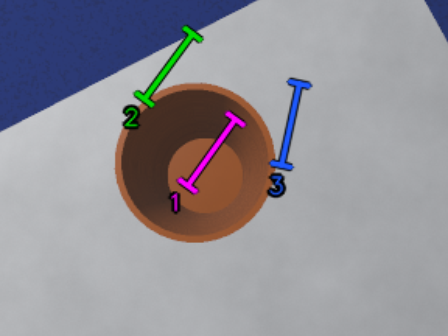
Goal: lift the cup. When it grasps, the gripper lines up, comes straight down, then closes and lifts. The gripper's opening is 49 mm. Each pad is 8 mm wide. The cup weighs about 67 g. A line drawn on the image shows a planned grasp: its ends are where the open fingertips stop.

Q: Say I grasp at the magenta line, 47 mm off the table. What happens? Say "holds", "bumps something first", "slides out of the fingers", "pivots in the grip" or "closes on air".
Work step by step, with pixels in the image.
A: Open fingertips: (187, 185) and (235, 119)
Way in: a finger hits the cup at (242, 107).
Answer: bumps something first
